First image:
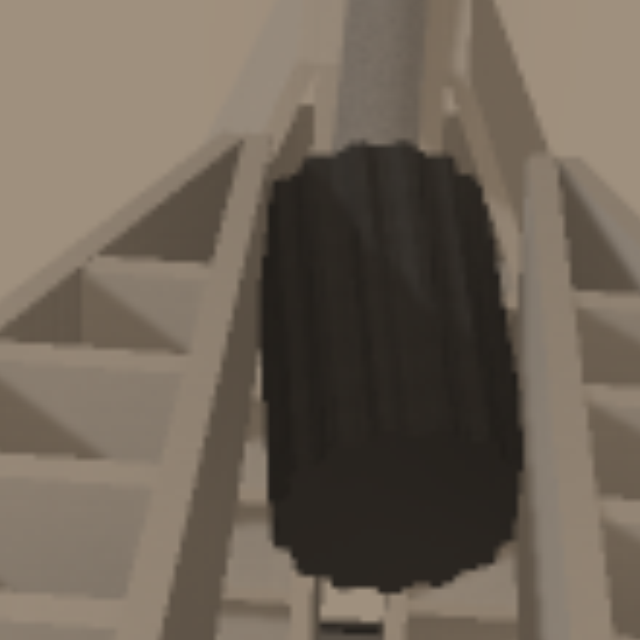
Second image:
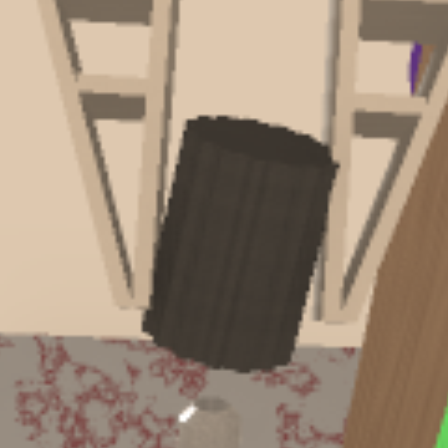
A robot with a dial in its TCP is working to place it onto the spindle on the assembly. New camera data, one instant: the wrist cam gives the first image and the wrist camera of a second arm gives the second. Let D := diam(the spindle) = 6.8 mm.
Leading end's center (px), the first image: [370, 222]
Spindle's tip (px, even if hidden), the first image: [372, 190]
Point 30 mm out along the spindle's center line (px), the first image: [343, 560]
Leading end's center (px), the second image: [217, 338]
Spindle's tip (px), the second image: [211, 404]
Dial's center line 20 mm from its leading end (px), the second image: [257, 167]
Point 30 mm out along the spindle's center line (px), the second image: [229, 137]
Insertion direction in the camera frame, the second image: [-0.06, 0.97, 0.23]
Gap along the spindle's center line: 6 mm
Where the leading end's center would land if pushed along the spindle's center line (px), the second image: [213, 390]
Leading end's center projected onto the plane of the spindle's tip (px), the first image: [376, 156]
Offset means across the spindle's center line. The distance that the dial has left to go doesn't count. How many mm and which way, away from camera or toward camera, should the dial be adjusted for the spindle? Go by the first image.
4 mm away from the camera.
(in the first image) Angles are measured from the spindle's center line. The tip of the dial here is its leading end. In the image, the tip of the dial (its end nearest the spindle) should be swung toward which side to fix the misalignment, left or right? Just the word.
right
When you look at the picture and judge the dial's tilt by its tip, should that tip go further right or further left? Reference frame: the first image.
The tip should go further right.
